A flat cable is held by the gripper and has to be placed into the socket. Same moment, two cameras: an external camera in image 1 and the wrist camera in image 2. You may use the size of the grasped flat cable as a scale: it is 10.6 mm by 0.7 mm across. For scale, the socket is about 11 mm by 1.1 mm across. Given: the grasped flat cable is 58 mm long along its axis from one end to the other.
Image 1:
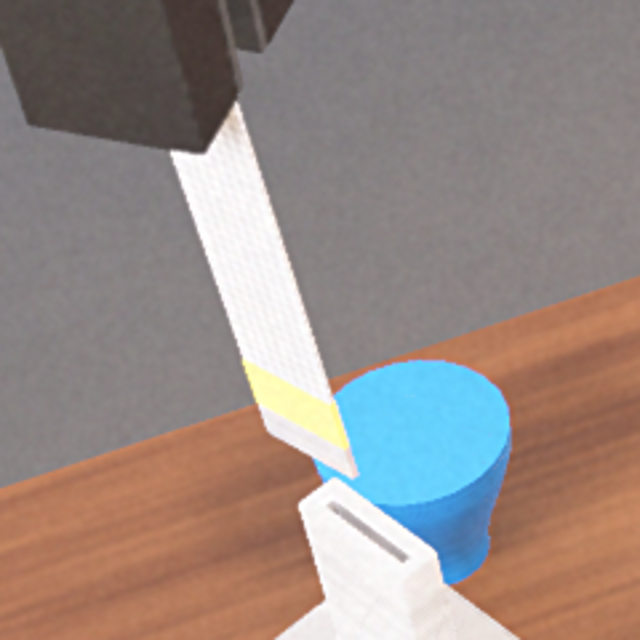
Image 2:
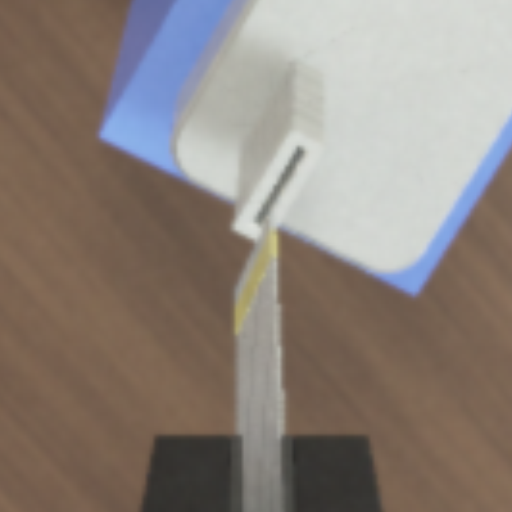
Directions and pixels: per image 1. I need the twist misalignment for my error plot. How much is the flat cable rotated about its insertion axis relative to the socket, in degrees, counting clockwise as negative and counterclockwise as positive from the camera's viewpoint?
6.8°
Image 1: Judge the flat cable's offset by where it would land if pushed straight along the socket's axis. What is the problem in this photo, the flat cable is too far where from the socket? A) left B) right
A
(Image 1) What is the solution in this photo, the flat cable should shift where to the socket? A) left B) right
B
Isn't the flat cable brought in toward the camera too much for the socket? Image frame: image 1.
No
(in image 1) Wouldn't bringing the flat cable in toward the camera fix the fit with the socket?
Yes
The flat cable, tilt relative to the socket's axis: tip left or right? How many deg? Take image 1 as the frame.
2.1° right
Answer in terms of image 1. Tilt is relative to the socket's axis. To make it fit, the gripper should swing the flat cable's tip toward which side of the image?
Left
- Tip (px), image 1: (313, 453)
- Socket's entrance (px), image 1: (367, 528)
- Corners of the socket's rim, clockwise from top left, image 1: (323, 503), (332, 496), (411, 554), (402, 561)
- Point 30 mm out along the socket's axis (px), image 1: (304, 292)
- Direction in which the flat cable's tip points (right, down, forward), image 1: [0.06, 0.65, 0.76]
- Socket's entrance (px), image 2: (278, 188)
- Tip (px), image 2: (255, 252)
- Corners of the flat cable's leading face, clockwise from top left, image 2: (269, 211), (275, 213), (240, 292), (235, 290)
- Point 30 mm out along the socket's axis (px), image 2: (272, 314)
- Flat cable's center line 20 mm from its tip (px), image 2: (257, 342)
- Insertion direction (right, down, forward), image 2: [0.03, -0.32, 0.95]
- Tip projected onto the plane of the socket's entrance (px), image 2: (256, 227)
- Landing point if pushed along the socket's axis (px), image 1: (326, 500)
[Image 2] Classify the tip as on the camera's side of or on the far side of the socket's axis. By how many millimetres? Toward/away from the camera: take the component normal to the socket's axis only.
5 mm to the far side
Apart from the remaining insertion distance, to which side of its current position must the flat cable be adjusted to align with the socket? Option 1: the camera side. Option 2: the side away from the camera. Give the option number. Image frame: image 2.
1
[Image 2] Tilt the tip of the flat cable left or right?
Right
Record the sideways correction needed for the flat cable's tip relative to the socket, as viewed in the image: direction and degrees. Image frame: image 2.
Right, 2.5°
